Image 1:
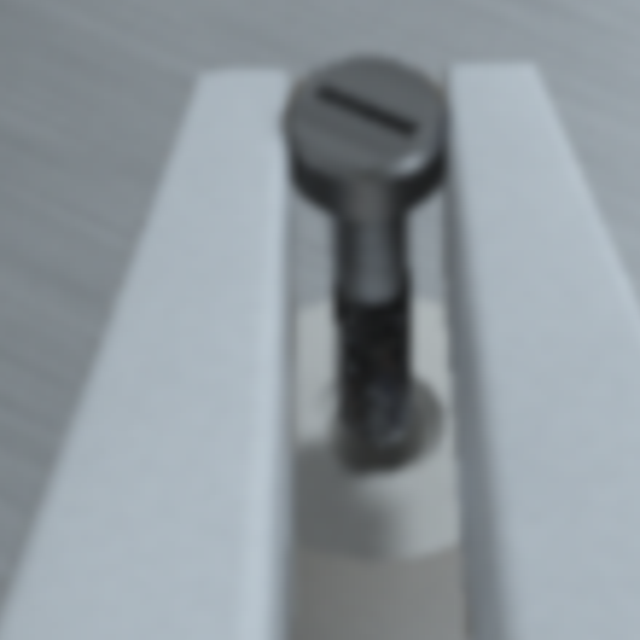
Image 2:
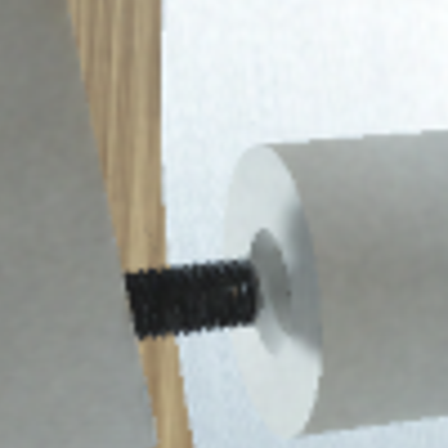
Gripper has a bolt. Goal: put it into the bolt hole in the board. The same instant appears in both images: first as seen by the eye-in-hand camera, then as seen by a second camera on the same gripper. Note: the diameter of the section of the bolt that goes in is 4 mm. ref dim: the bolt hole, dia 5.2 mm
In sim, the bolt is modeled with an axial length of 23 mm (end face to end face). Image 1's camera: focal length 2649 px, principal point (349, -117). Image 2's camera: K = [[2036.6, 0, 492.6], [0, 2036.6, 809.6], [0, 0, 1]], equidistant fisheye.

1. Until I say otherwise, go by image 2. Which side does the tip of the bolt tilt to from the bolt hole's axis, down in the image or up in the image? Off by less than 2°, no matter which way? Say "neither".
neither

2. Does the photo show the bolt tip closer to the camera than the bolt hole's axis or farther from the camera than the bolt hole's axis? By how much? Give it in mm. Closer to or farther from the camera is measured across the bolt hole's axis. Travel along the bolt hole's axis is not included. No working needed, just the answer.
0.3 mm closer

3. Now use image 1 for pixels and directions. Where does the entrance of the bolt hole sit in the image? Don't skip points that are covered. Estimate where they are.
(376, 421)

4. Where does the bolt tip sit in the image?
(375, 414)

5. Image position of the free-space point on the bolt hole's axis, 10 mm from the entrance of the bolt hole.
(373, 299)

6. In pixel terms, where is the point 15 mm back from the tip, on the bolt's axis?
(369, 224)

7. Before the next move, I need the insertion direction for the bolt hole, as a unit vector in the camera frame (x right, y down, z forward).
[0.02, 0.73, 0.68]

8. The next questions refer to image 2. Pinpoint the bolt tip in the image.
(250, 291)

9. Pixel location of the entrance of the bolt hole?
(269, 291)

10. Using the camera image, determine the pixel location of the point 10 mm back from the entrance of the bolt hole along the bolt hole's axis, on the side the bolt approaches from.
(93, 314)

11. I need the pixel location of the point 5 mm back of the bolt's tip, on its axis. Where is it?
(162, 302)

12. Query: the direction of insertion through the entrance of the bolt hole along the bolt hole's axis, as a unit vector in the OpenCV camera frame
[0.91, -0.20, 0.38]

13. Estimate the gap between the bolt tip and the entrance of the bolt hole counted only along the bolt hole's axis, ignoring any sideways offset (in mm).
1.2

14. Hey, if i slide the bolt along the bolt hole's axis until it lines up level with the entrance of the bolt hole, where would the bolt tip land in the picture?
(270, 288)

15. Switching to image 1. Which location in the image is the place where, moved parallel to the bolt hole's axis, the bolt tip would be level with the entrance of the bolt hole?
(375, 427)
